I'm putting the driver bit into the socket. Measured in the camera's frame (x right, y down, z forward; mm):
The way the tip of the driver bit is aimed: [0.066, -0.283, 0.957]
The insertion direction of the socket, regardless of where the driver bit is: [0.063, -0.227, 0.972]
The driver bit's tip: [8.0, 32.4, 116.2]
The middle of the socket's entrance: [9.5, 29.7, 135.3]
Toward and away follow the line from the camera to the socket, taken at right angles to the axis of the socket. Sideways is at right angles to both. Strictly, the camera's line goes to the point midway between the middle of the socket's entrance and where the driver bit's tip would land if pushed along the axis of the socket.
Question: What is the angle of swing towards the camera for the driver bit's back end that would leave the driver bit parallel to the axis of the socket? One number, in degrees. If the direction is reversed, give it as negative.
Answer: 3
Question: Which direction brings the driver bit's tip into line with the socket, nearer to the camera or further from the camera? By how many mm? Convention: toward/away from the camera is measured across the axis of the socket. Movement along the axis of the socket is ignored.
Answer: further, 1.7 mm
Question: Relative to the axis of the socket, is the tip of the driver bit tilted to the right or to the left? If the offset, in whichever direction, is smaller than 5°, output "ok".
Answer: ok
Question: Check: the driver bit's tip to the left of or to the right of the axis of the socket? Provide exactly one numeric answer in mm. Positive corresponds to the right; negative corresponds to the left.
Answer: -0.2
